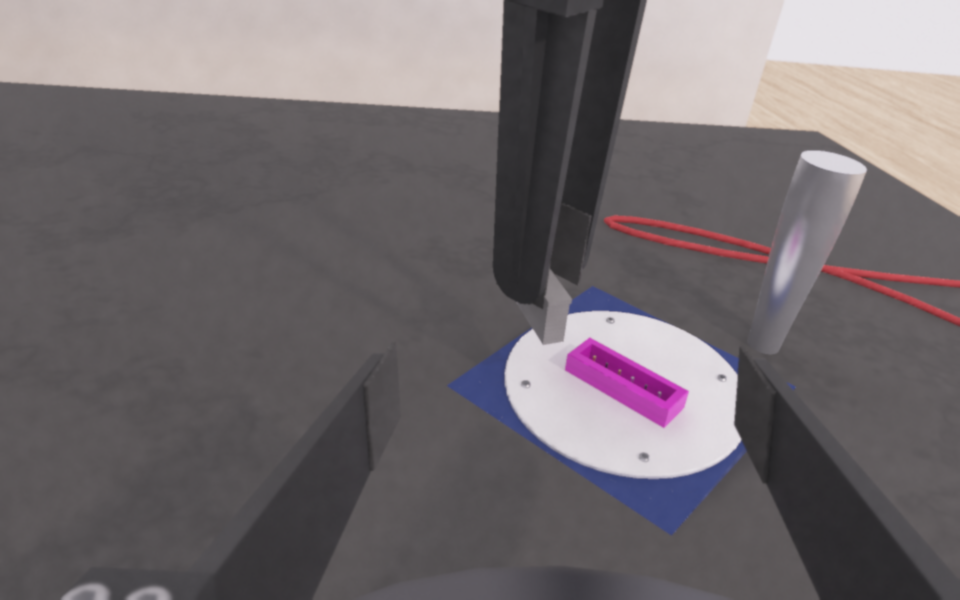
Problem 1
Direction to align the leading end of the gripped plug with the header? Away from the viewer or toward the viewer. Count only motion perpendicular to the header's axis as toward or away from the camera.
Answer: Toward

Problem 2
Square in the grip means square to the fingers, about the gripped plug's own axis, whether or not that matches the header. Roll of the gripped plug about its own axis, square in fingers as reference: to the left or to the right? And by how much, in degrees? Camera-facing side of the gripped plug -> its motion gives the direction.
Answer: Left, 30°

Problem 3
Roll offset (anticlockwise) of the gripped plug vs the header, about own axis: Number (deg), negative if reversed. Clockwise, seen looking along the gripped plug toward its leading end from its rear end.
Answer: -30

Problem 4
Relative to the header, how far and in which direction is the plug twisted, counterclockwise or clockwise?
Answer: It's twisted 30° clockwise.
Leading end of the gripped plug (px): [533, 313]
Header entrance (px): [626, 371]
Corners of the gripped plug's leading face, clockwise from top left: [506, 288], [525, 285], [563, 342], [542, 345]
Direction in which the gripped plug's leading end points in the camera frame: [-0.05, 0.81, 0.58]
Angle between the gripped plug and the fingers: 1°
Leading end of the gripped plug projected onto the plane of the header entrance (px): [530, 342]
